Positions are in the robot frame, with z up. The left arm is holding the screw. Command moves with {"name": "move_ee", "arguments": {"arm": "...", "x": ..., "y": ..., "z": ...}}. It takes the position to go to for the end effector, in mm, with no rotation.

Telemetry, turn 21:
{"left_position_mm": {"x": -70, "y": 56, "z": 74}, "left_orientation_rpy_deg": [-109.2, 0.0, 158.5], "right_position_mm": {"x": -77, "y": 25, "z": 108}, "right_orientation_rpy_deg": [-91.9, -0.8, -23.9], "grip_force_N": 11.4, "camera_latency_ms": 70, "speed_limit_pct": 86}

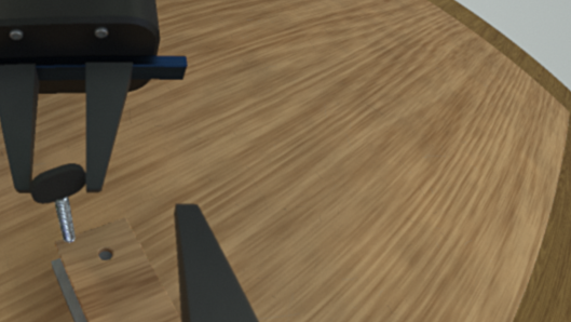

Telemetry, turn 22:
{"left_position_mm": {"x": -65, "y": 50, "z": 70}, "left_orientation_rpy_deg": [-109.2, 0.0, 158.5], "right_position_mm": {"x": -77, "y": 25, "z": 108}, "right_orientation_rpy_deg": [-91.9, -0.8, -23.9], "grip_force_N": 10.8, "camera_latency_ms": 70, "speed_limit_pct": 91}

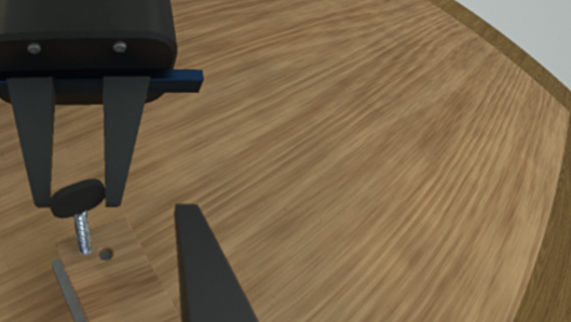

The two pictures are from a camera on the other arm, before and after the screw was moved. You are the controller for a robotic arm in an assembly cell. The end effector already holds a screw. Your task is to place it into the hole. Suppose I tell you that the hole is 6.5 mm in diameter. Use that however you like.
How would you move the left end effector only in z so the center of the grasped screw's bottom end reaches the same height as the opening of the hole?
{"name": "move_ee", "arguments": {"arm": "left", "x": -65, "y": 50, "z": 70}}
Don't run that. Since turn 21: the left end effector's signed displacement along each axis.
{"x": 5, "y": -6, "z": -4}
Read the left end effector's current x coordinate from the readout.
-65 mm
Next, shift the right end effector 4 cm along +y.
{"name": "move_ee", "arguments": {"arm": "right", "x": -77, "y": 65, "z": 108}}
